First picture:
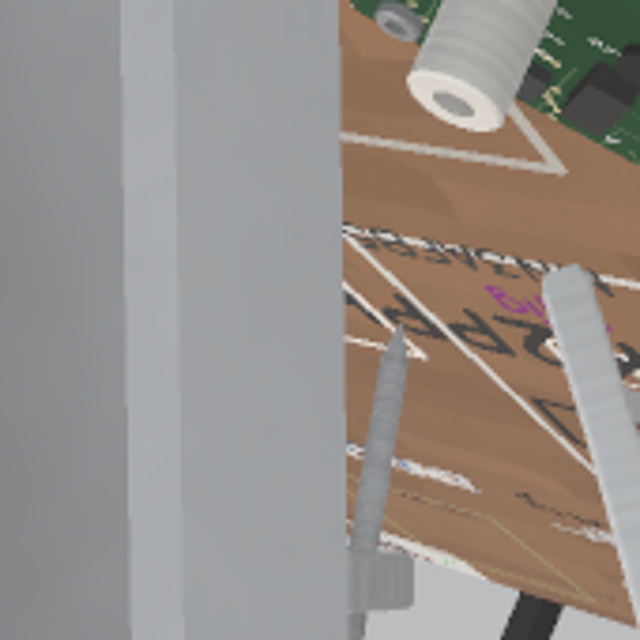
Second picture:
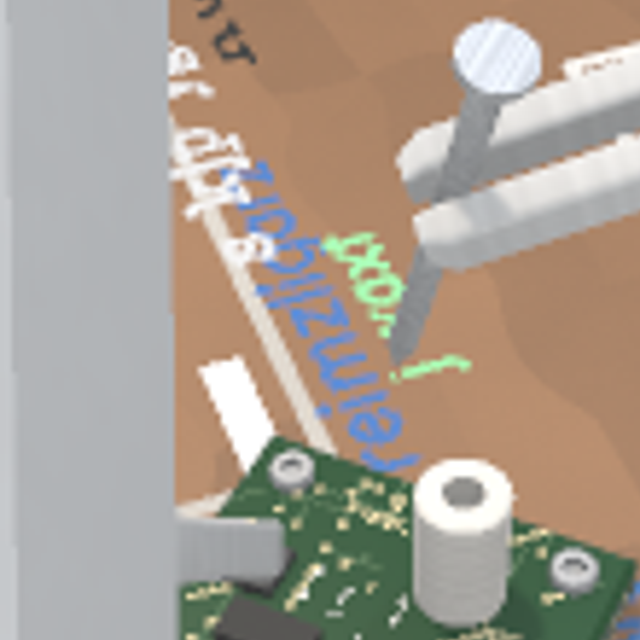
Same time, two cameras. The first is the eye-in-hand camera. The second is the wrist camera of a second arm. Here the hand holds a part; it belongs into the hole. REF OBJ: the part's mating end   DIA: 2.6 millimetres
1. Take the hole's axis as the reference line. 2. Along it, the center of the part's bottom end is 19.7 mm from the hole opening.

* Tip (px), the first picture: (400, 324)
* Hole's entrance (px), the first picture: (453, 104)
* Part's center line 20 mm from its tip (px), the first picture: (369, 515)
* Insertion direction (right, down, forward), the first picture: [0.39, -0.91, 0.14]
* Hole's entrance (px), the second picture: (463, 492)
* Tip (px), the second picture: (395, 364)
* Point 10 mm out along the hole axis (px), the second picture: (466, 423)
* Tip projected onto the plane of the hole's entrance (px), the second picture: (396, 508)
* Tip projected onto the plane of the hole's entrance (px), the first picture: (482, 144)
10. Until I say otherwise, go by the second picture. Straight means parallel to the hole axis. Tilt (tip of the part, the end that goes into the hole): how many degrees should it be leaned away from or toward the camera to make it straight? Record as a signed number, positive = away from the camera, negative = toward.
-17.0°
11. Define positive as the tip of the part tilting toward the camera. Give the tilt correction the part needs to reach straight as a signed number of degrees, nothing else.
17.0
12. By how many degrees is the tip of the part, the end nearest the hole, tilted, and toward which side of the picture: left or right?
9.8° to the left
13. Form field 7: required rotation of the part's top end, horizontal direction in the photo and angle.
Left, 9.8°
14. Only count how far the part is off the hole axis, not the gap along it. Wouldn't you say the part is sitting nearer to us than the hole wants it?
Yes
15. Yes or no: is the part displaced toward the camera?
Yes
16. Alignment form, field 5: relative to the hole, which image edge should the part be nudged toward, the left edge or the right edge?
Right edge
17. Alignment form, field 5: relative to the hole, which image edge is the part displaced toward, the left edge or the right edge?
Left edge
